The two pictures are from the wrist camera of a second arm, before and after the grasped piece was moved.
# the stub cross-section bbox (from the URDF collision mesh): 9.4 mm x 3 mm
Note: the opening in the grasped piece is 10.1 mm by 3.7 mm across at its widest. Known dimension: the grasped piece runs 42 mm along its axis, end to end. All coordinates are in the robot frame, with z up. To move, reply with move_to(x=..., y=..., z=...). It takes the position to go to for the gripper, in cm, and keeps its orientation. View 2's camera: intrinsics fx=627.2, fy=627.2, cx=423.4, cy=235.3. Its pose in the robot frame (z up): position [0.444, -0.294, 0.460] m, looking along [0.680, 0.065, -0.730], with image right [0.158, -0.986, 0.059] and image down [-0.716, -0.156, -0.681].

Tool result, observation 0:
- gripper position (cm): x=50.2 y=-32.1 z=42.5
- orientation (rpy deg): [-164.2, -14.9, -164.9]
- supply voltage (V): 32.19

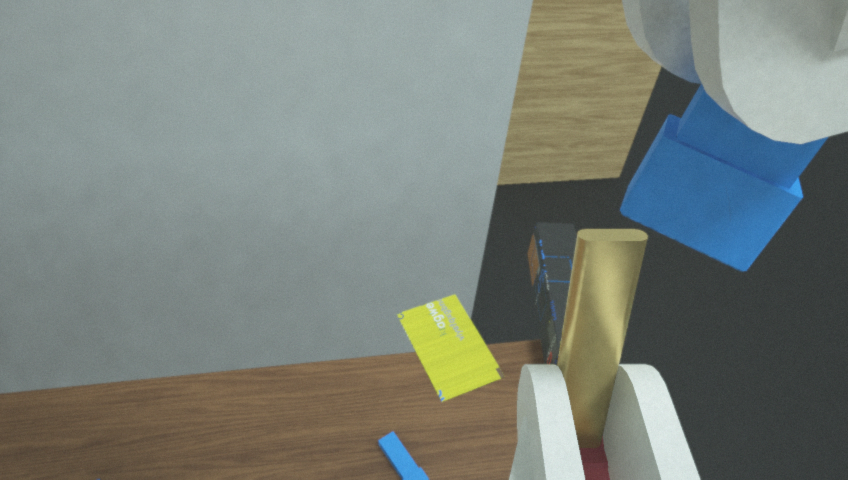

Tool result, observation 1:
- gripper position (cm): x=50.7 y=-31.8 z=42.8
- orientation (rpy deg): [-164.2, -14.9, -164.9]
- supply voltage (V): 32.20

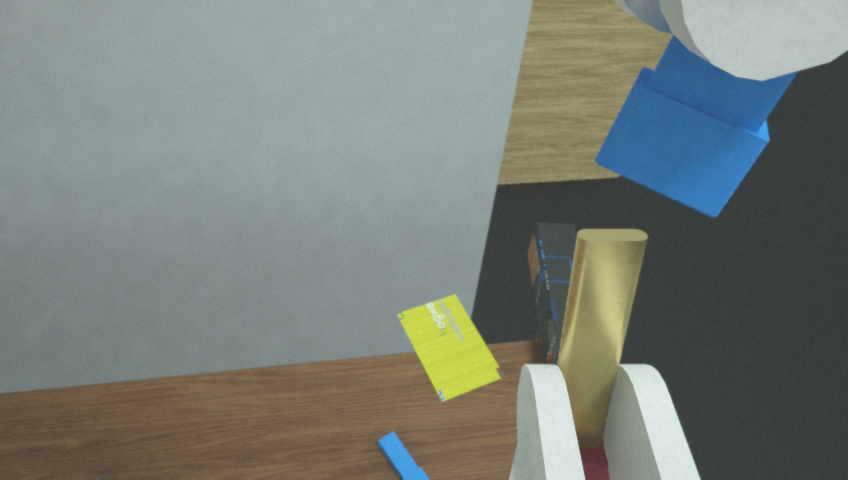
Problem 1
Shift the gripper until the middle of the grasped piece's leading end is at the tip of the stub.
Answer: move_to(x=50.8, y=-31.6, z=41.6)
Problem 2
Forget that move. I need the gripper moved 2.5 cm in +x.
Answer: move_to(x=53.2, y=-31.8, z=42.8)
